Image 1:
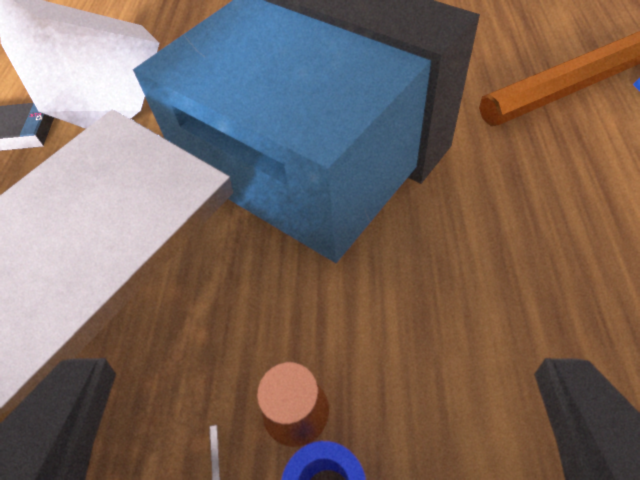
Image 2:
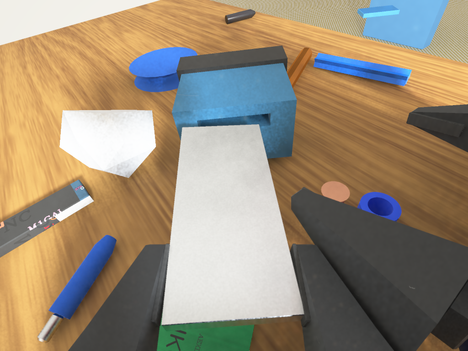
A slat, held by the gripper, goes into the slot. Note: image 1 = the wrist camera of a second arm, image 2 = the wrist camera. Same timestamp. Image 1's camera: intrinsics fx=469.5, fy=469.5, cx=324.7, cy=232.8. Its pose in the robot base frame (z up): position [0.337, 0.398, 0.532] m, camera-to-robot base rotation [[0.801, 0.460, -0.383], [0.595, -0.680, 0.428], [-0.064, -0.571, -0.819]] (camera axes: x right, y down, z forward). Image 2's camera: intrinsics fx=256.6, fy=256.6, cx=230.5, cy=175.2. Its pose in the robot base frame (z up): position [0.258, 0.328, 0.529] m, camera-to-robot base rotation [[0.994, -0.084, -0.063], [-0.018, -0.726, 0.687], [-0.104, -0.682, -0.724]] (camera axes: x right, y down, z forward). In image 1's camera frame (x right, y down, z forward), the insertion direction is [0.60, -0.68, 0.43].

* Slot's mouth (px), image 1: (227, 144)
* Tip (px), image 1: (171, 149)
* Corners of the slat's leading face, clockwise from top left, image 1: (112, 108), (229, 176), (233, 192), (121, 126)
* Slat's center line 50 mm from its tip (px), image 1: (14, 290)
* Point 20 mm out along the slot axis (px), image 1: (175, 189)
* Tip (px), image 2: (221, 130)
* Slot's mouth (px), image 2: (234, 123)
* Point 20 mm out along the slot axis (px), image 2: (235, 144)
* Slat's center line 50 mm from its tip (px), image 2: (225, 203)
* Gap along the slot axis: 12.8 mm
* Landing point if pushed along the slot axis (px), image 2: (221, 117)
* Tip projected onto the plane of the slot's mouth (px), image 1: (205, 122)
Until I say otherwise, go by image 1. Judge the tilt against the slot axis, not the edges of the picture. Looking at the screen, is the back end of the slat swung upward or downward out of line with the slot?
downward
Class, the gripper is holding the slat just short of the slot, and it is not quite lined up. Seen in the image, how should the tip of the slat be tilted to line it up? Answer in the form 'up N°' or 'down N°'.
down 2.2°
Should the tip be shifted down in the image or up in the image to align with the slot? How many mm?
Down, 8.4 mm
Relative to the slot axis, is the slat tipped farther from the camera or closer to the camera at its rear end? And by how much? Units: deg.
Closer, 1.8°
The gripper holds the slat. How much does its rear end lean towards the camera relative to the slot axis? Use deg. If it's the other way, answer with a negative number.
+1.8
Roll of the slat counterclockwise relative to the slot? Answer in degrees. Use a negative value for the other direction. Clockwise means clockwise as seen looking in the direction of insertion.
-6.0
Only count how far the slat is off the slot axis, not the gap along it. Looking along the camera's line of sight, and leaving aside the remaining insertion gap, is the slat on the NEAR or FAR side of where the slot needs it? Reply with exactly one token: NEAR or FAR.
FAR
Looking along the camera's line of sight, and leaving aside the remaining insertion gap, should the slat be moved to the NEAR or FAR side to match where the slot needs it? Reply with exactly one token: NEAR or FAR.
NEAR
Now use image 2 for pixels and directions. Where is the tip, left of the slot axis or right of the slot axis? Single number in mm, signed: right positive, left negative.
-7.5
